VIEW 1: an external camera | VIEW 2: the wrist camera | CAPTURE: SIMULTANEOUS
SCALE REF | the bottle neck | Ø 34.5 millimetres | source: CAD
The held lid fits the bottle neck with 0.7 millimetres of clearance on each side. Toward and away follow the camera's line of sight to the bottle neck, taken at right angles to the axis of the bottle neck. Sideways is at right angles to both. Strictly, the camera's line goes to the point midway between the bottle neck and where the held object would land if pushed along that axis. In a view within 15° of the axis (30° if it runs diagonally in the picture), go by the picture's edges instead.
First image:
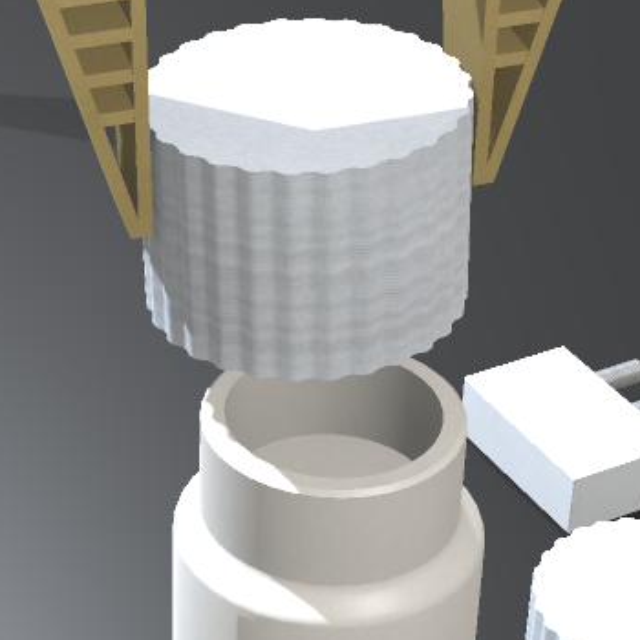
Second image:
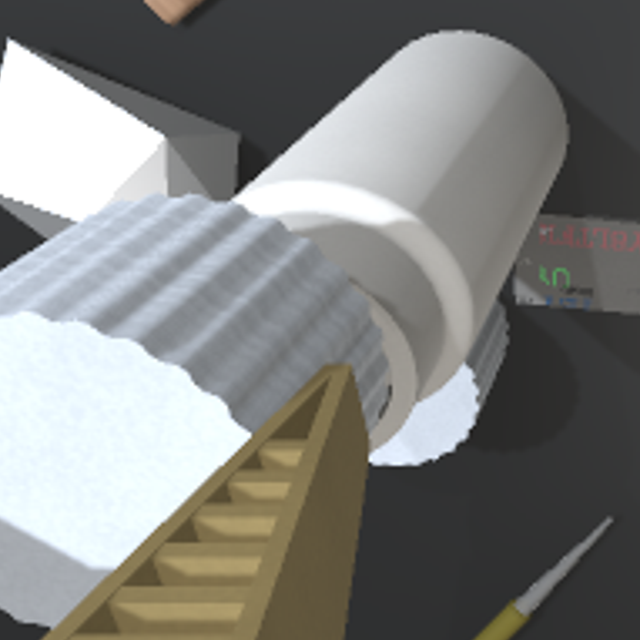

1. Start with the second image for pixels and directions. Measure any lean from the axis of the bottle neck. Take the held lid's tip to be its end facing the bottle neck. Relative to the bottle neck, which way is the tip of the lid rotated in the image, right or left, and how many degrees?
Right, 2.5 degrees
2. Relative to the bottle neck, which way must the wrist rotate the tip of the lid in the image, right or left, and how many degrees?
Left, 2.5 degrees
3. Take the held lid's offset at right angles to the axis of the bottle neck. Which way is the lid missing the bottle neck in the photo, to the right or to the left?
It's missing it to the left.
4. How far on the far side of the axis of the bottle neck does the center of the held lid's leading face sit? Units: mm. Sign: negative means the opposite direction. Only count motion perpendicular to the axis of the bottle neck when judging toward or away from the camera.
-7.1
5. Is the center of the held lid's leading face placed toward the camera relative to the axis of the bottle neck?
Yes
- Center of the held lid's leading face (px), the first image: (305, 291)
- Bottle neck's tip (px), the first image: (333, 411)
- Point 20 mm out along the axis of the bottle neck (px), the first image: (339, 281)
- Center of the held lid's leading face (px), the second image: (219, 347)
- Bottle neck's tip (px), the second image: (287, 369)
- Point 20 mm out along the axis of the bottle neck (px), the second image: (221, 456)
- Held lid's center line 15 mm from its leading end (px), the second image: (151, 414)
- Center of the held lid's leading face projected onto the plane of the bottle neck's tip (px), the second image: (260, 301)
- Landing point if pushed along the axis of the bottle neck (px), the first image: (302, 366)
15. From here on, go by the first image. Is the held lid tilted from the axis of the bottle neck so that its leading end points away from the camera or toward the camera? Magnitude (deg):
0.6° toward
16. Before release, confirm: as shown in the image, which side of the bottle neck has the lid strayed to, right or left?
Left
